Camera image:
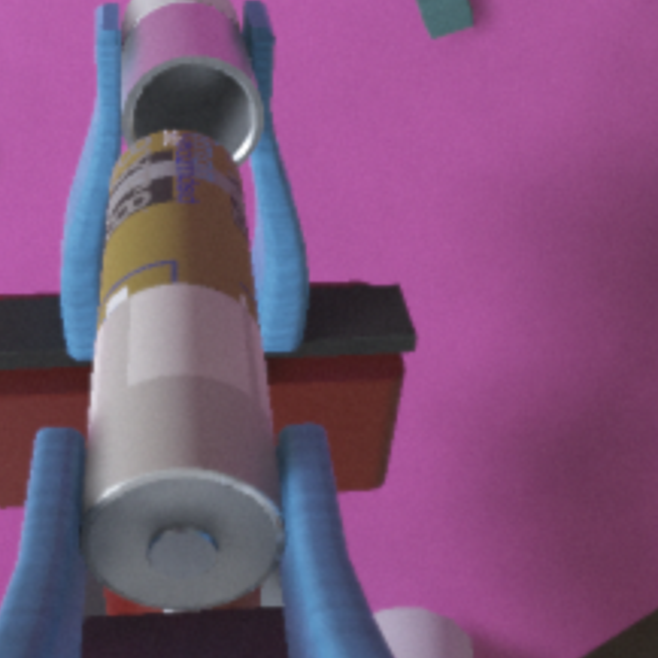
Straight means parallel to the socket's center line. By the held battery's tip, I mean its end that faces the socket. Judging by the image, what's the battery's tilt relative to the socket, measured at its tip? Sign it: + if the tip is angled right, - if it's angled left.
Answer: 2°
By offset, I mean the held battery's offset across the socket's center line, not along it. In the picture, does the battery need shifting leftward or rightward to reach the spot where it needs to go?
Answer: It needs shifting rightward.
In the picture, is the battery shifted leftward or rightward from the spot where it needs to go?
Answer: It's shifted leftward.
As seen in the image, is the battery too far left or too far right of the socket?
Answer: Too far left
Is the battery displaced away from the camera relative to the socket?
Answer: No
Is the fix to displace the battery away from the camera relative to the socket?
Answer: Yes
